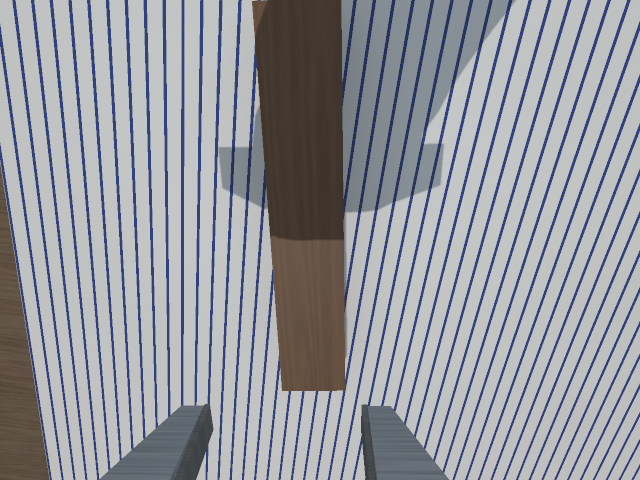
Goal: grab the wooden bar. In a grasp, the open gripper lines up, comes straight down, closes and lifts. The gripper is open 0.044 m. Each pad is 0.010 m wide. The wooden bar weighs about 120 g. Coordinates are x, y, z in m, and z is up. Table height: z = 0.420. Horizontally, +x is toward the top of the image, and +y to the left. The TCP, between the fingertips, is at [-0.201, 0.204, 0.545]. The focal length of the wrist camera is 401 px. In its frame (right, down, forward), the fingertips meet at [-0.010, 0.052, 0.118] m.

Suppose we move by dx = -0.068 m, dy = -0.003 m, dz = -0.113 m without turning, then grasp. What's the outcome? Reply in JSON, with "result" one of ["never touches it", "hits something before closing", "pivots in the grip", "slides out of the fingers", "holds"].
{"result": "holds"}
